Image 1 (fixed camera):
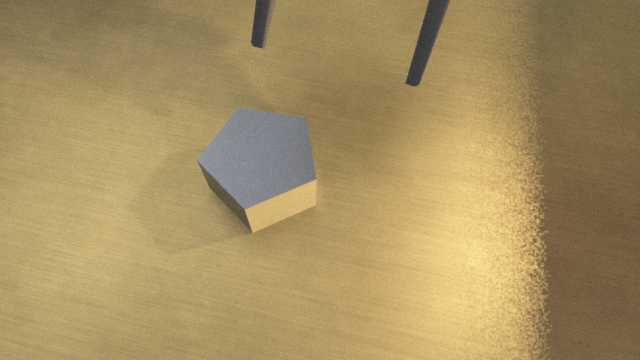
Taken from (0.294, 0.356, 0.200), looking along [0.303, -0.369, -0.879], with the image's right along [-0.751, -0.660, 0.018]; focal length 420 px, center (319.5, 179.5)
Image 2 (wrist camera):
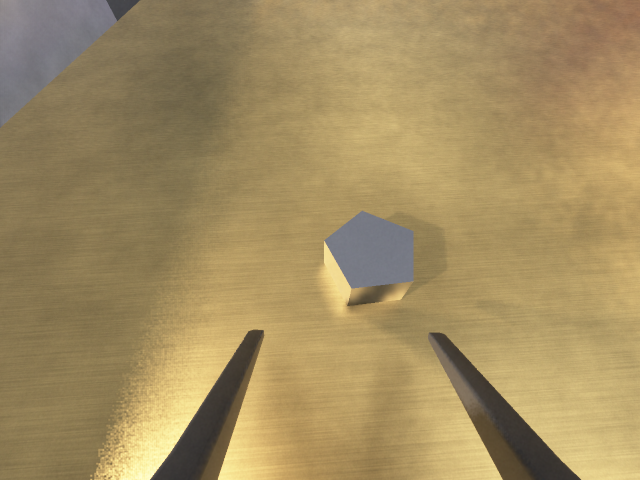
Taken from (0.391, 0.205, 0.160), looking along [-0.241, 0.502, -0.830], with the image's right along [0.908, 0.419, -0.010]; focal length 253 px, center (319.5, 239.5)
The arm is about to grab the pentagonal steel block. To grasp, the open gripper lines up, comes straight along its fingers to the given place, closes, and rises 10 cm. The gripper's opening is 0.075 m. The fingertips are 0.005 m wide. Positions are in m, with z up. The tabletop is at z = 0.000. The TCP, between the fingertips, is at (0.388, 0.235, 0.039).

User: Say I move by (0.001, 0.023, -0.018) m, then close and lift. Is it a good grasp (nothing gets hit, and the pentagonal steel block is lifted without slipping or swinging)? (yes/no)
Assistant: no

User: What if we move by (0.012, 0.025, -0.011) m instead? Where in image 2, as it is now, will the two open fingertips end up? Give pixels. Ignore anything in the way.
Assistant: (311, 304) and (453, 306)

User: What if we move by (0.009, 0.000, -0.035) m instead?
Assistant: (290, 355) and (423, 358)

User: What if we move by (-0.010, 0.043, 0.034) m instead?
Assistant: (281, 213) and (450, 214)

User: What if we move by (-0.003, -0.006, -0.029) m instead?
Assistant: (264, 354) and (402, 356)

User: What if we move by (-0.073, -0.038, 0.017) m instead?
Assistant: (50, 332) and (236, 335)
